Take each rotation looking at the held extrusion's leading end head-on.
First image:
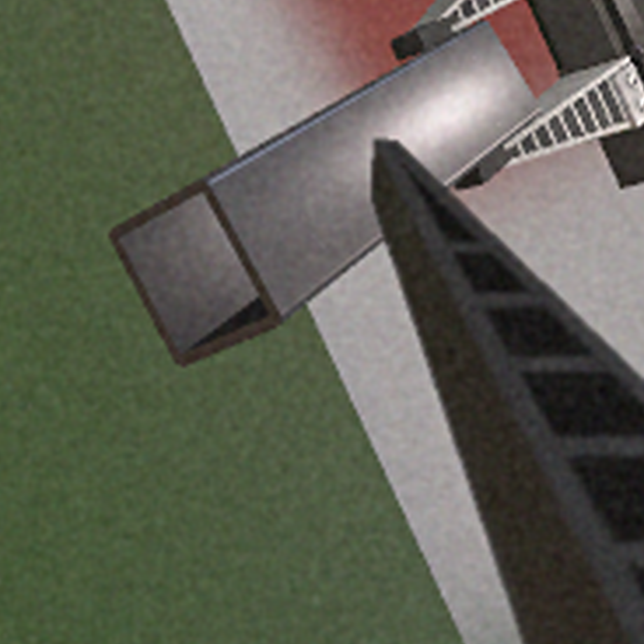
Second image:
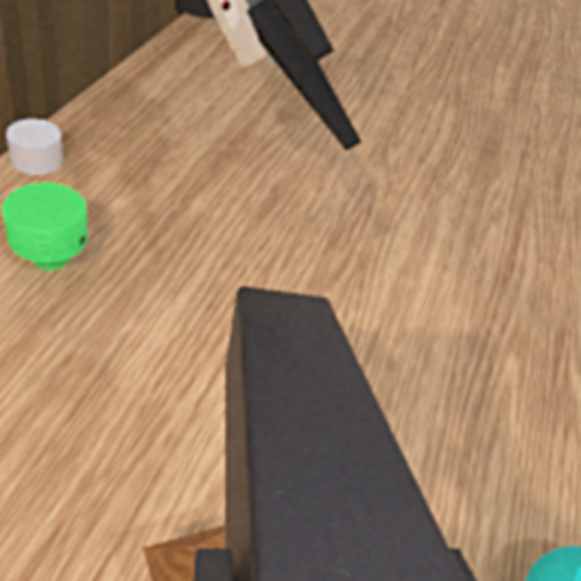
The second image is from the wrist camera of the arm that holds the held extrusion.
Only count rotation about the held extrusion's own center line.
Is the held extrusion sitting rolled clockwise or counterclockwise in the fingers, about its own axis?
counterclockwise

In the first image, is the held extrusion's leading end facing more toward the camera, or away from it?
toward
